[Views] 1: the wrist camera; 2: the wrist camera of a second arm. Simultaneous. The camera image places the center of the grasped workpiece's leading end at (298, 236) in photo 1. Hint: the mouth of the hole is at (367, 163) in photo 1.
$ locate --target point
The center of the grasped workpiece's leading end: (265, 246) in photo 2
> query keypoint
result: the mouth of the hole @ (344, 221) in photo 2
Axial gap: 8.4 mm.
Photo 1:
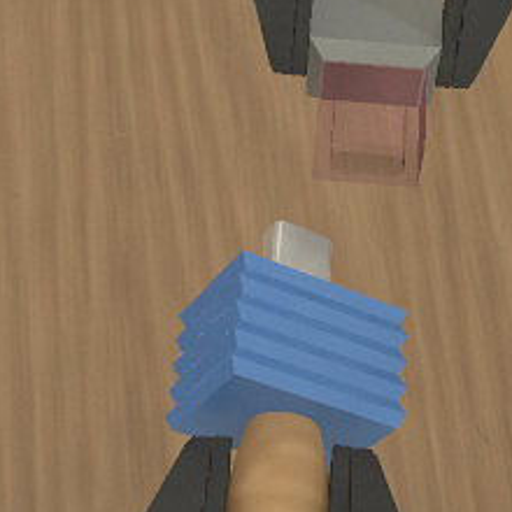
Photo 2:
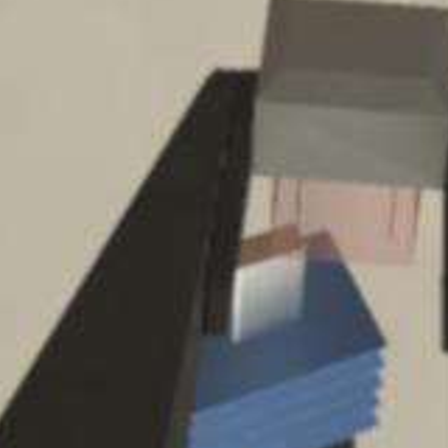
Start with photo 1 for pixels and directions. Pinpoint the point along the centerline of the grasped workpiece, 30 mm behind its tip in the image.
(278, 489)

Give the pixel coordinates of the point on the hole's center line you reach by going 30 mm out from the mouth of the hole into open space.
(354, 414)

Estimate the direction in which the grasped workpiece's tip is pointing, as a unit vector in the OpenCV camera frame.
[0.04, -0.77, 0.64]

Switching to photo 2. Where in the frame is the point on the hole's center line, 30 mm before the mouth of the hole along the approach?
(329, 406)

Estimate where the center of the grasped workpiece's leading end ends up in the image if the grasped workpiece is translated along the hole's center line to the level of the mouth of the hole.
(267, 189)

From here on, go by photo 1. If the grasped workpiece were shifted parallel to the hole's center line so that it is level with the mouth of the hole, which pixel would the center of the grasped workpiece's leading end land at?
(303, 172)

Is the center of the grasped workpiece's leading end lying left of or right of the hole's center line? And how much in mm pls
Left, 7 mm

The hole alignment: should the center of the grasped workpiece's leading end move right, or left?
Right

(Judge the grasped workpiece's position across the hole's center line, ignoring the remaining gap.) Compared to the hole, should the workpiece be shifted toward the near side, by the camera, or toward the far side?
Toward the near side, 3 mm.

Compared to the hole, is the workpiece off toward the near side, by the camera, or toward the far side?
Toward the far side, 3 mm.

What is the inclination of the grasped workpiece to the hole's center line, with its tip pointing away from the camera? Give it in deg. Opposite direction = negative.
5

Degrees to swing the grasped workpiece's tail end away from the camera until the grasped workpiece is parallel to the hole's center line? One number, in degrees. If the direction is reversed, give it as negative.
5

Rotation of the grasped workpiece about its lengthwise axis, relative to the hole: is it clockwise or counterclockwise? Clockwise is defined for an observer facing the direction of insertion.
Clockwise

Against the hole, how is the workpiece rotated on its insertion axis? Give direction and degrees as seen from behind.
Clockwise 27°

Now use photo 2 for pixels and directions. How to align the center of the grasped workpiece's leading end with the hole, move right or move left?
Right

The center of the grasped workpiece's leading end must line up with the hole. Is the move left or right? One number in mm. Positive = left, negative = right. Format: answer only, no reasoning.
-7
